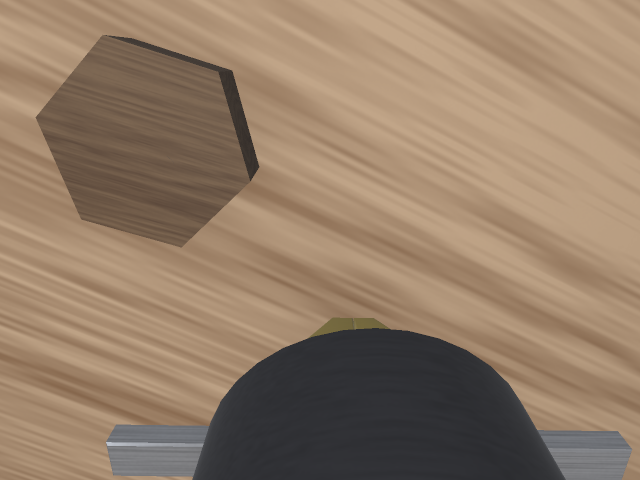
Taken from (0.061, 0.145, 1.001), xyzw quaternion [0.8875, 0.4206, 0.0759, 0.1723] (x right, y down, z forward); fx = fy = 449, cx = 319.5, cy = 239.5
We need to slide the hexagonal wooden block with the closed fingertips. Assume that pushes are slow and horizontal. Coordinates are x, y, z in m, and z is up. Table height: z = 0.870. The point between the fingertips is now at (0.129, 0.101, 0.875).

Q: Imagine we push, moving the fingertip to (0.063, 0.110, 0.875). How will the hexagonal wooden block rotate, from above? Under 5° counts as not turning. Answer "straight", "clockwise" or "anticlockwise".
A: anticlockwise

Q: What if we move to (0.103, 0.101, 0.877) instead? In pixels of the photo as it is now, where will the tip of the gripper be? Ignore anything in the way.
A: (300, 274)
